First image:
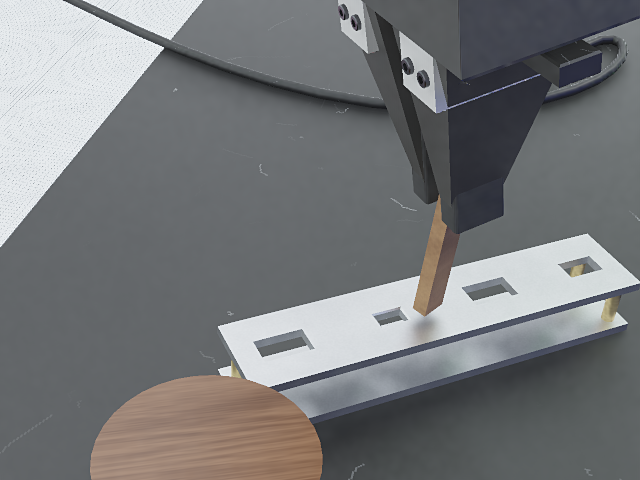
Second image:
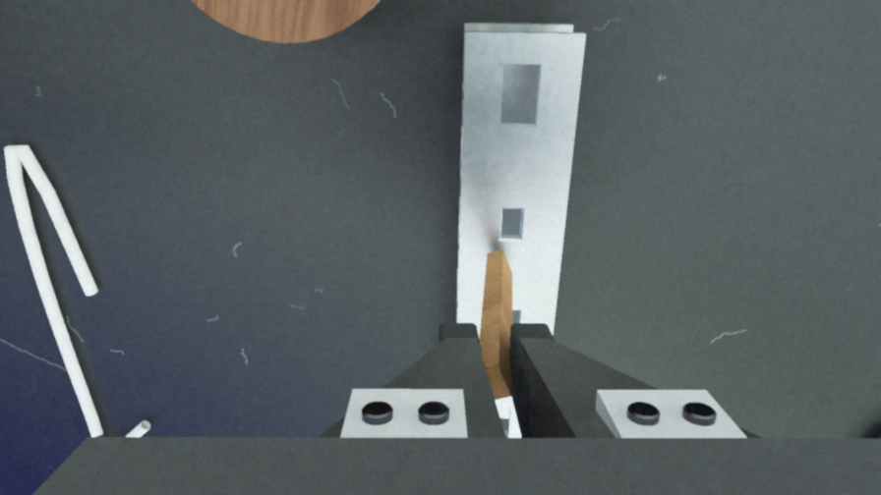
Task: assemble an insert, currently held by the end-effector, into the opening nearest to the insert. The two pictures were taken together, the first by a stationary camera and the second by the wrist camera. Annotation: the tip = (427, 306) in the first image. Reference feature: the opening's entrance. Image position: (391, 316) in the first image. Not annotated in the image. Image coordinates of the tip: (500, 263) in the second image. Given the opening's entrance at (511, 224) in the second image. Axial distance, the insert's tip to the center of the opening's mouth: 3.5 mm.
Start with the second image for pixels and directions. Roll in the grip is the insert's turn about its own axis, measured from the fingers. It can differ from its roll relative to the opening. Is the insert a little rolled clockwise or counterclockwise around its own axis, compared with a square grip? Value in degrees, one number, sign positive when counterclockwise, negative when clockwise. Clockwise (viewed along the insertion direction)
21.8

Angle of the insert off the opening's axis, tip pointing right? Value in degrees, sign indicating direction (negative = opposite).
5.1

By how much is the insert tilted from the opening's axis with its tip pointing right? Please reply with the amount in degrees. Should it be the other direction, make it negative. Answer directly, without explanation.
5.1

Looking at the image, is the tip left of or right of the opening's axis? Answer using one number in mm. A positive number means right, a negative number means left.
-5.6

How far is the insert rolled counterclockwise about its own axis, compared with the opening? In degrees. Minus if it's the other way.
21.7

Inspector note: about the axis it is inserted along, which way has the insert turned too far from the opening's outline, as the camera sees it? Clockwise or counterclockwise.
counterclockwise

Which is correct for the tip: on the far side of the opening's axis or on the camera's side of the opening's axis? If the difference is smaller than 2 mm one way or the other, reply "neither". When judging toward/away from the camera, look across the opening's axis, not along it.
Far side

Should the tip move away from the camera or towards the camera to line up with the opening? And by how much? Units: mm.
Towards, 11.0 mm

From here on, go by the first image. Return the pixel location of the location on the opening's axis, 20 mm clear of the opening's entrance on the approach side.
(397, 270)

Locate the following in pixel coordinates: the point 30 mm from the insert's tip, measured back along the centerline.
(443, 240)

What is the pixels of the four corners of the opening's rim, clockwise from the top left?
(373, 314), (400, 307), (408, 318), (382, 325)

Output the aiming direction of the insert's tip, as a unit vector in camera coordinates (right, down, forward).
[-0.11, 0.75, 0.65]

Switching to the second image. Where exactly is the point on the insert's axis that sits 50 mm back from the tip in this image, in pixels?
(495, 361)

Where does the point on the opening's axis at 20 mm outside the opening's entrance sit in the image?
(517, 253)

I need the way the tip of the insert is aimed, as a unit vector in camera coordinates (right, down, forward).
[0.11, -0.45, 0.89]

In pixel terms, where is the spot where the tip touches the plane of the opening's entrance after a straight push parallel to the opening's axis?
(499, 258)

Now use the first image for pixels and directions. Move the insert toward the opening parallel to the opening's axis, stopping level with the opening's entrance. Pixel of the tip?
(426, 314)
